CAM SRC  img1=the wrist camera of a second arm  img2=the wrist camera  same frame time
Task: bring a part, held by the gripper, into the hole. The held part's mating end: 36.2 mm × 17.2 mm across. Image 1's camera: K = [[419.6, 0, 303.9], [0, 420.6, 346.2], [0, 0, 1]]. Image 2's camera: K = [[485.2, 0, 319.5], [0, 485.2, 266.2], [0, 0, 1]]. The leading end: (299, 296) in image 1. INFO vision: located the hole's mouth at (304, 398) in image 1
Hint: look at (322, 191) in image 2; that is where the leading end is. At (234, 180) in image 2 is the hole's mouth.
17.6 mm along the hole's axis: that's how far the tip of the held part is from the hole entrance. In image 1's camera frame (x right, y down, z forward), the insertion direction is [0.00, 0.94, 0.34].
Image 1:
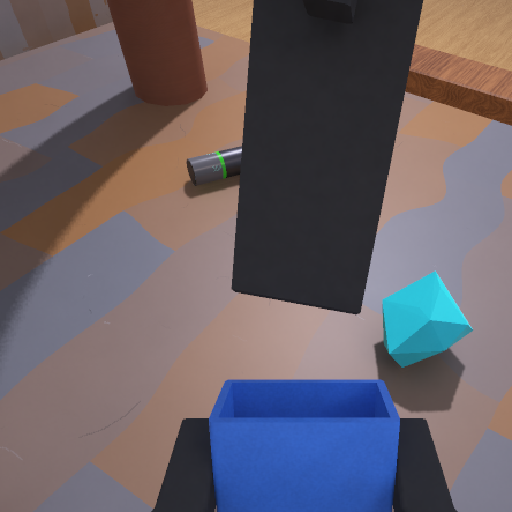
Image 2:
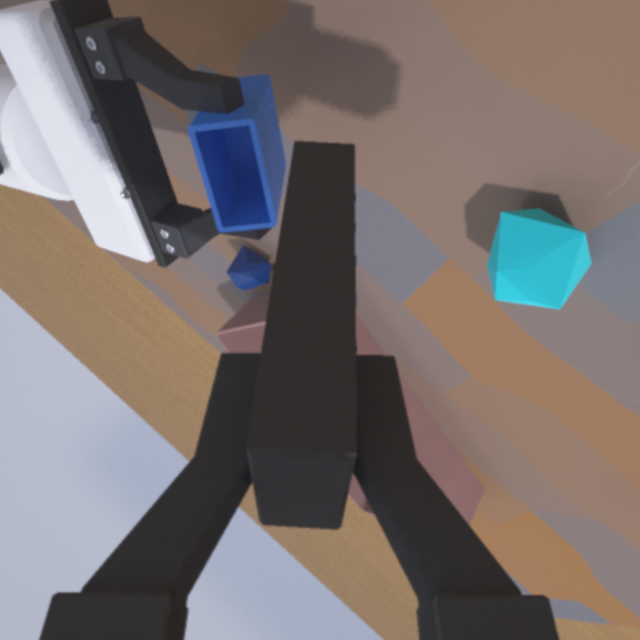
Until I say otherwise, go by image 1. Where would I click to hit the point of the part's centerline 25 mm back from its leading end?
(312, 207)
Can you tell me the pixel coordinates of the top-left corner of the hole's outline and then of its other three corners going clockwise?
(232, 382), (376, 382), (390, 417), (218, 417)
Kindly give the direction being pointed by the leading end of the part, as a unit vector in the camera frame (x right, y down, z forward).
[-0.14, 0.91, 0.38]
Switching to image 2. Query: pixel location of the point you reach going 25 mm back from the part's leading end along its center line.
(318, 246)
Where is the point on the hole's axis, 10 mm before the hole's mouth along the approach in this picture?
(230, 194)
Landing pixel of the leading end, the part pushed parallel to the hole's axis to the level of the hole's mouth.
(323, 166)
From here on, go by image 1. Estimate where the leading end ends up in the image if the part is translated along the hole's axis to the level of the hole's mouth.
(300, 352)
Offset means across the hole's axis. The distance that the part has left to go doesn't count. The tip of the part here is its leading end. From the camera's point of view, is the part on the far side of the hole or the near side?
The far side
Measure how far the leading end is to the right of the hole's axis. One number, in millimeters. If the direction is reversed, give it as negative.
-1.1
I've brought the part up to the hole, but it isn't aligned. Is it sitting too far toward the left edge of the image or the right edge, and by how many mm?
The left edge, 1.1 mm
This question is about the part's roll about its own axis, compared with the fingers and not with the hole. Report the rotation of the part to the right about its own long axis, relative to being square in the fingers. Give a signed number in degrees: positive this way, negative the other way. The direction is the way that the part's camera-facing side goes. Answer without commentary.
0
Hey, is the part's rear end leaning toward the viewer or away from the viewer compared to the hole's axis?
toward
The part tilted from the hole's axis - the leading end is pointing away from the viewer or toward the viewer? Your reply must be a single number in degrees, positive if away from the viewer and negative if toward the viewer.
+3
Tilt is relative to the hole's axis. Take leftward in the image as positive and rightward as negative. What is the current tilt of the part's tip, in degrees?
8°
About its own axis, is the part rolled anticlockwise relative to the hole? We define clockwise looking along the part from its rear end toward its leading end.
no
